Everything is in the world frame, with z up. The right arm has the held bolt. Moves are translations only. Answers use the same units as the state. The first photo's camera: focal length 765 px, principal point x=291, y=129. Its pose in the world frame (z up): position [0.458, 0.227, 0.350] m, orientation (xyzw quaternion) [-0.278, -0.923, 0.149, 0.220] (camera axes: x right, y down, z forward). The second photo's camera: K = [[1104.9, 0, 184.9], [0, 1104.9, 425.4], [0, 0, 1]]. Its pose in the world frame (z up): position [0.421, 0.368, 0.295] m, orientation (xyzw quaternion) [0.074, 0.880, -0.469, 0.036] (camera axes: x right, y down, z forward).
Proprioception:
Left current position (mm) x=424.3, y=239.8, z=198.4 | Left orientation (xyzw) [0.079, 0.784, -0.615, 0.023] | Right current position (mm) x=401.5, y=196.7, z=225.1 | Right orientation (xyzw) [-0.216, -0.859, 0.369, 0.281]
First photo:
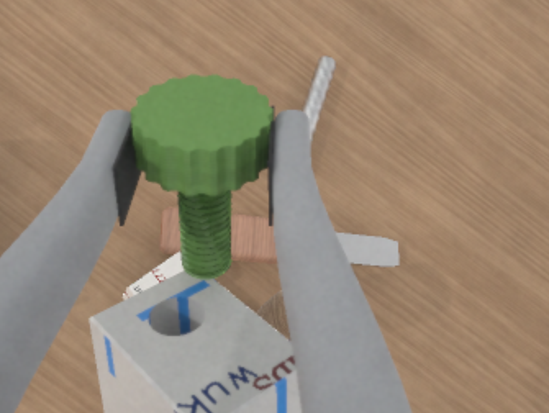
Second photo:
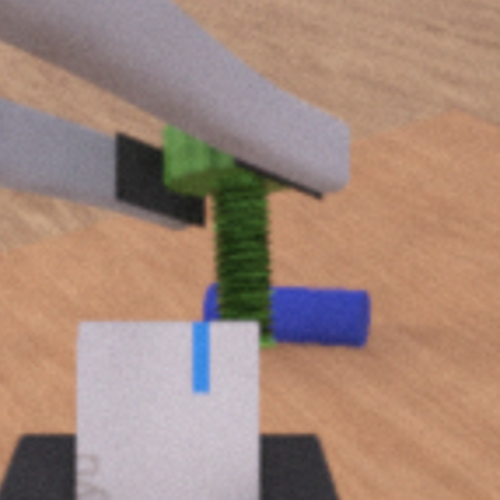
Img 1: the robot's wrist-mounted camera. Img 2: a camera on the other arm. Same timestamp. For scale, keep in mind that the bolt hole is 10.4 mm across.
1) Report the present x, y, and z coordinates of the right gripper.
x=401.5, y=196.7, z=225.1
